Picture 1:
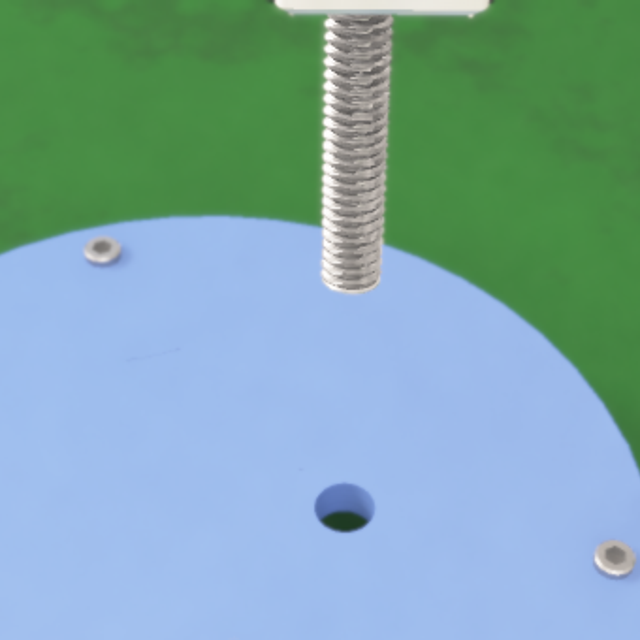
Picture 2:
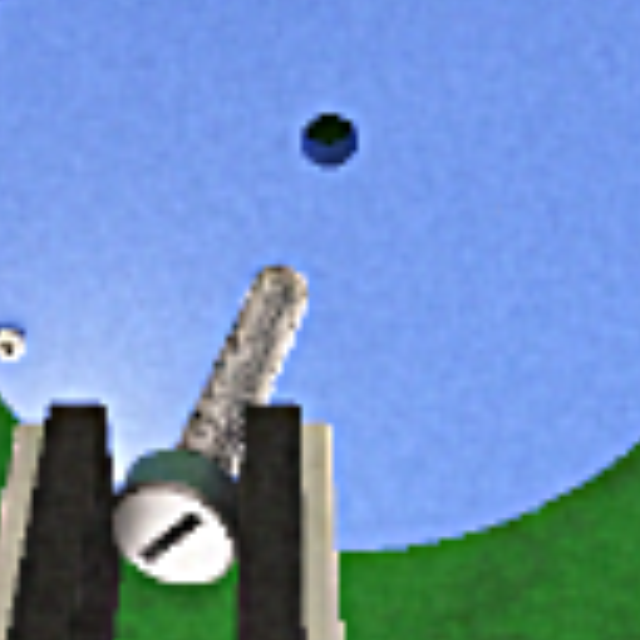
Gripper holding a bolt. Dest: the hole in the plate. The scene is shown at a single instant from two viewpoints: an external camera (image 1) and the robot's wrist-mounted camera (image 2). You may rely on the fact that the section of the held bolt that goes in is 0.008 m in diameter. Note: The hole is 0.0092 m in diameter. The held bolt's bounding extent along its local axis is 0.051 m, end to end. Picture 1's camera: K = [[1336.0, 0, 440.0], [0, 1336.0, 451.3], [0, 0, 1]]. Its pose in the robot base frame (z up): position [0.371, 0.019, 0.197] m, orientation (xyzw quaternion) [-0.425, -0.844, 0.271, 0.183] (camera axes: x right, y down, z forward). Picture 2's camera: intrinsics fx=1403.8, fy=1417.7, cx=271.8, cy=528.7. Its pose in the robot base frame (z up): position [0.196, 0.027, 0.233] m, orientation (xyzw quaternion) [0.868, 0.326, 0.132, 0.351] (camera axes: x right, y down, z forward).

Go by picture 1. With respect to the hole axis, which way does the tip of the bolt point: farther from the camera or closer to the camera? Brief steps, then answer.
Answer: Tip at (351, 280)
30 mm back along its center line: (358, 58)
If it were straight, that would be at (357, 91)
The difference has a component of 39.6 px farther from the camera
At about 5.34 px/mm, that's 39.6 / 5.34 = 7.4 mm
Its tail end leans asin(7.4 / 30) = 14° that way, so its tip points closer to the camera
So: Closer

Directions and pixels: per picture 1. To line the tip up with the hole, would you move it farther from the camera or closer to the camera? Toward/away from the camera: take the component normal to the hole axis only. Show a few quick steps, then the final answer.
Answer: Picture 1: tip at (351, 280), hole at (344, 507)
Picture 2: tip at (282, 287), hole at (329, 141)
Let g be the gap along the axis, d the offset away from picture 1's camera, and s the offset to the right in picture 1
s ≈ -0.3 mm
In picture 1 it looks 29.7 mm out along the axis: 0.58 g + 0.81 d = 29.7
In picture 2 it looks -7.6 mm across the axis (right is positive): -0.98 d + 0.18 s = -7.6
Solving: g = 40.5 mm, d = 7.7 mm
So: Closer
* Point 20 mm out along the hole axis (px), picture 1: (348, 424)
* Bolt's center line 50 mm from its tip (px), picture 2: (173, 531)
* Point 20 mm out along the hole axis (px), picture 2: (333, 209)
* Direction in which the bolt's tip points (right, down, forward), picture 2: [0.25, -0.66, 0.71]
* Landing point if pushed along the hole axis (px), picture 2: (280, 138)
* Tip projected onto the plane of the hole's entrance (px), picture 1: (344, 467)
